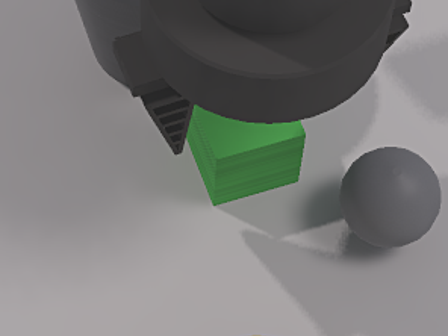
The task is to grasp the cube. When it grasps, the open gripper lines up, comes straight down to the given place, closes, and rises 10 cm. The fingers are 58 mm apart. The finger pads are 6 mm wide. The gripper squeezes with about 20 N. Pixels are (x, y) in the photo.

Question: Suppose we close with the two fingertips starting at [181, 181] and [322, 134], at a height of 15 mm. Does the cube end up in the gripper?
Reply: Yes.
